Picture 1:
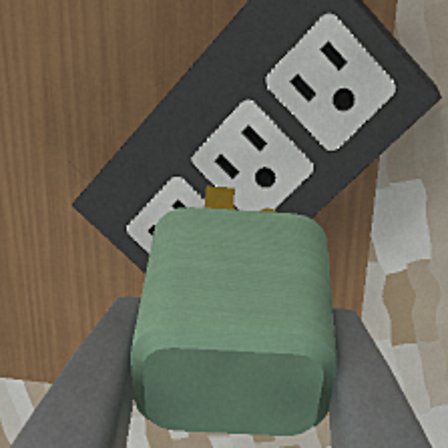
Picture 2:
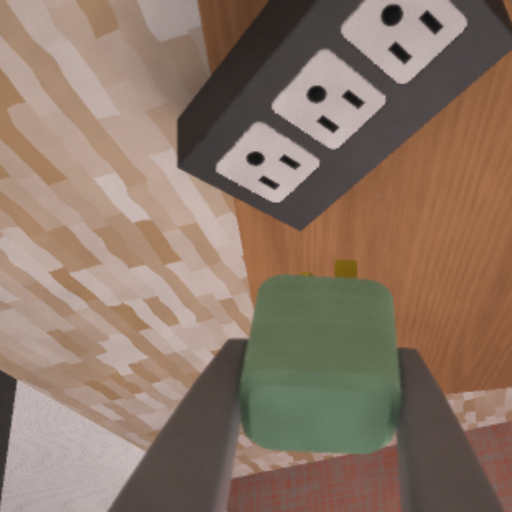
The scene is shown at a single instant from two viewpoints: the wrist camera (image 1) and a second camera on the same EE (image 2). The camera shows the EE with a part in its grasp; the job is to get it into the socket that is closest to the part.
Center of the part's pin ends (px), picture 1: [242, 213]
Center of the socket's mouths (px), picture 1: [252, 164]
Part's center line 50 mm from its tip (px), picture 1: [233, 372]
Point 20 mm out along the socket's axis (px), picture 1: [241, 180]
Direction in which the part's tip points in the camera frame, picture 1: [0.00, -0.71, 0.71]
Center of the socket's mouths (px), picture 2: [329, 104]
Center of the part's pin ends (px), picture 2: [326, 278]
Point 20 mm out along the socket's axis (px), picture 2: [336, 145]
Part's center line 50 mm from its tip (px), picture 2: [320, 405]
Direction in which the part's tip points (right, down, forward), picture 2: [0.00, -0.71, 0.71]
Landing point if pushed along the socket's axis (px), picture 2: [304, 118]
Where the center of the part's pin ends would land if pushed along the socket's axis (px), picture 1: [280, 150]
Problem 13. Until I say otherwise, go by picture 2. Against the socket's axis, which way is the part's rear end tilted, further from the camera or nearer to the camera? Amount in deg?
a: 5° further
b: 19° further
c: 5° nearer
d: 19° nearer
d
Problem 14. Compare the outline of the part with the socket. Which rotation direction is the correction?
Clockwise
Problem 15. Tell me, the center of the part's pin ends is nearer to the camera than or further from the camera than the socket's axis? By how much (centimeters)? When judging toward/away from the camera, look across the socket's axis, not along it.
Further, 0.40 cm
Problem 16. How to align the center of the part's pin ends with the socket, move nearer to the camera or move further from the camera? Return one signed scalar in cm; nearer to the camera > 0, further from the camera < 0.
0.40
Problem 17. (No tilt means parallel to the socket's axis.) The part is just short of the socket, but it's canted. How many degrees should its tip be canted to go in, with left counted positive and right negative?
+6°
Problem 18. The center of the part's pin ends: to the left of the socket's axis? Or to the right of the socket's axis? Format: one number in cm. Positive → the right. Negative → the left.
-0.93
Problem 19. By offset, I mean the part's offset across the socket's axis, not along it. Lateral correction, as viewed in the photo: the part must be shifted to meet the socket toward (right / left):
Right
